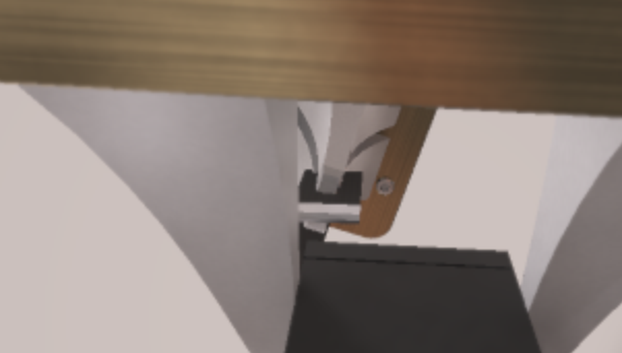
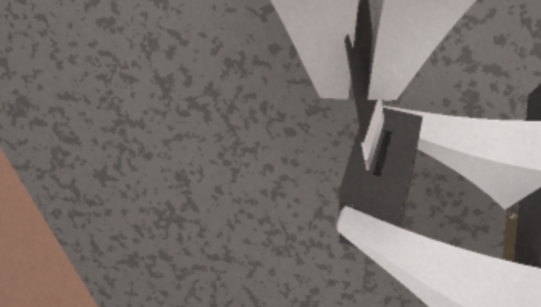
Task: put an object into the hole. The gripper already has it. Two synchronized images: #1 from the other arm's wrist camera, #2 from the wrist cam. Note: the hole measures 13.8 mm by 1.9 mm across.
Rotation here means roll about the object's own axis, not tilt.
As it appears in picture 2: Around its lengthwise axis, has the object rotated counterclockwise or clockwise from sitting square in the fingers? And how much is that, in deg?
Clockwise, 16 deg

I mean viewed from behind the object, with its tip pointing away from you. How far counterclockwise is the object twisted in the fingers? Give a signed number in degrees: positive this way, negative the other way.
-16
